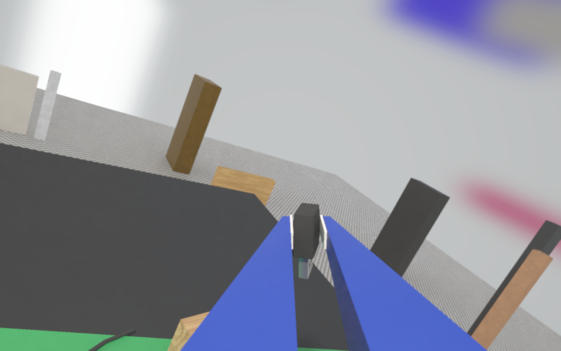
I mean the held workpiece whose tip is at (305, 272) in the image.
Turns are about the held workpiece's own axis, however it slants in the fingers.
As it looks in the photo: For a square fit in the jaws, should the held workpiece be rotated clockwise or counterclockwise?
Counterclockwise
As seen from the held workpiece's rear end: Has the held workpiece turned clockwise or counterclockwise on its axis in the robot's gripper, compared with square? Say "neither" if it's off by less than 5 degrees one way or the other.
Clockwise
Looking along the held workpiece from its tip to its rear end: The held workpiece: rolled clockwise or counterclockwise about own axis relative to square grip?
Counterclockwise
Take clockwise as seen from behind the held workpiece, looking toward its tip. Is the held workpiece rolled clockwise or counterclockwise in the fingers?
Clockwise
